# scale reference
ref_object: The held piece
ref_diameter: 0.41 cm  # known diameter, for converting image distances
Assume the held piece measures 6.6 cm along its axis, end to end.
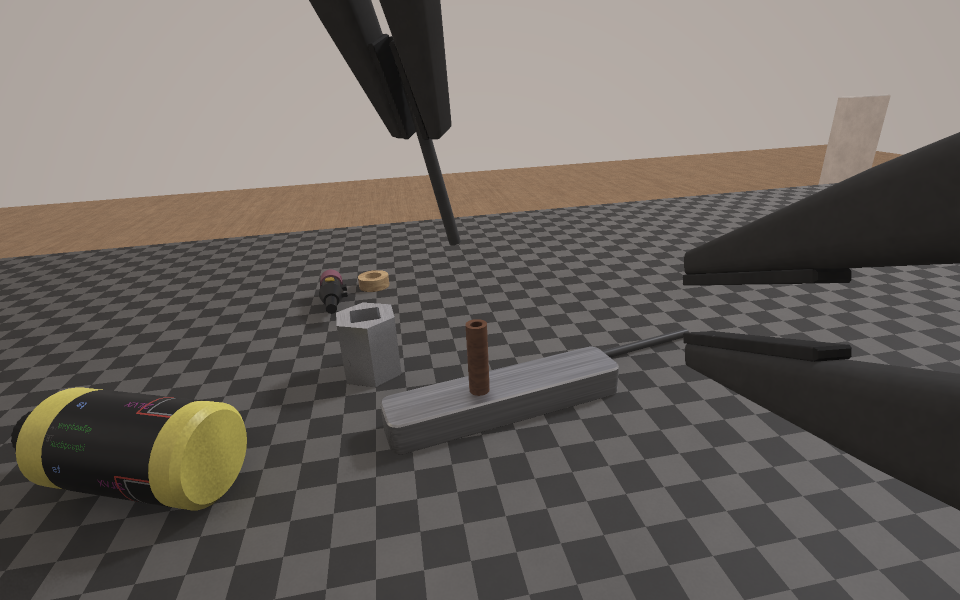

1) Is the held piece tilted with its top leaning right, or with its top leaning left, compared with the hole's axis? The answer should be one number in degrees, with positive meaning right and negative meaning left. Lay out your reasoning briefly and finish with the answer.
Tip at [455, 242]
30 mm back along its center line: [430, 158]
If it were straight, that would be at [449, 153]
The difference has a component of 18.3 px left
At about 3.14 px/mm, that's 18.3 / 3.14 = 5.8 mm
Its top leans asin(5.8 / 30) = 11° that way, so its tip points right
So: -11
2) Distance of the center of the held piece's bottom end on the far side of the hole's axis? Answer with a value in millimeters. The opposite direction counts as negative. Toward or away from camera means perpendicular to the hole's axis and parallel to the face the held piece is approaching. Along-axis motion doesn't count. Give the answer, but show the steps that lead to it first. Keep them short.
Tip at [455, 242], hole at [476, 324]
Gap along the axis ≈ 30.0 mm
Pushed straight in, it lands at [460, 320]
Its miss has a component of 4.7 px away from the camera
Scale that way ≈ 1.21 px/mm
Offset = 4.7 / 1.21 = 3.9 mm
So: 3.9
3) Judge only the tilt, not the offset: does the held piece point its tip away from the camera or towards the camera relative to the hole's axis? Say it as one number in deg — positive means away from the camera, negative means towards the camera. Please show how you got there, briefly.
If it were straight, the held piece would be seen about 73° from end-on
It's seen about 66° from end-on
Its top leans 73 - 66 = 7° towards the camera, so its tip points away from the camera
So: 7
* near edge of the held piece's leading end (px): [455, 245]
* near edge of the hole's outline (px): [476, 326]
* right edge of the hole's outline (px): [482, 323]
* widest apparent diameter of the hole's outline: 12 px
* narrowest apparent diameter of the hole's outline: 5 px
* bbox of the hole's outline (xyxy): [470, 321, 482, 326]
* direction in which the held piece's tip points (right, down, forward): [0.23, 0.82, 0.52]
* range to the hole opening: 18.3 cm
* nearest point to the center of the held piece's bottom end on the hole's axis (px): [472, 245]
